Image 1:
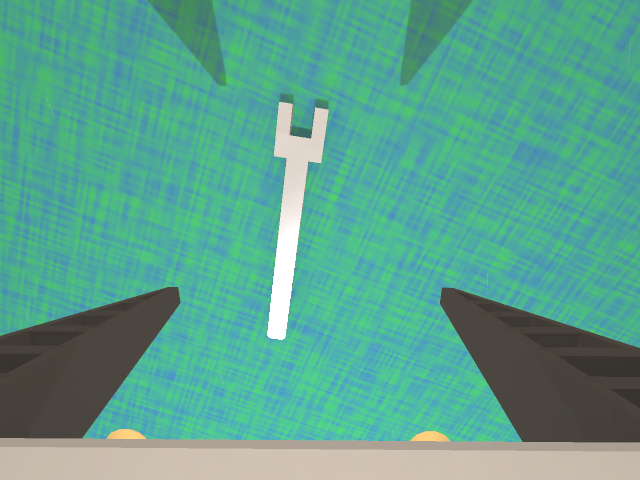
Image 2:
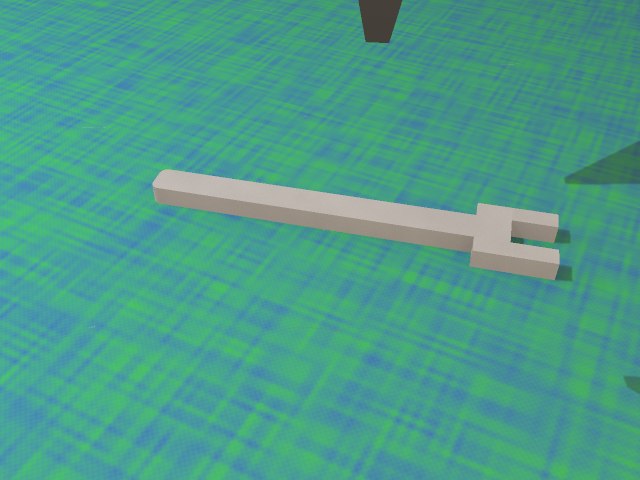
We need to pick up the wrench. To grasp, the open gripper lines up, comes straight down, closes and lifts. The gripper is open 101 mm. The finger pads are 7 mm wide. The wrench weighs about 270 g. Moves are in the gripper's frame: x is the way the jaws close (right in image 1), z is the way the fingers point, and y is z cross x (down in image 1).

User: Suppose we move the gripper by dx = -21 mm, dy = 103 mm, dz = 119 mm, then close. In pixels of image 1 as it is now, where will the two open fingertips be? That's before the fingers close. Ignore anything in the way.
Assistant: (238, 336) and (350, 337)

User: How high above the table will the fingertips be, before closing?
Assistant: 9 mm

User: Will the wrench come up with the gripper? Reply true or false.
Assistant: false

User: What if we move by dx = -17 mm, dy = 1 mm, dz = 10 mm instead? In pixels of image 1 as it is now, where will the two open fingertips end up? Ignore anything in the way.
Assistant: (151, 286) and (391, 286)

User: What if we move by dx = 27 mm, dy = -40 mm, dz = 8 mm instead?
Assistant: (245, 187) and (516, 187)
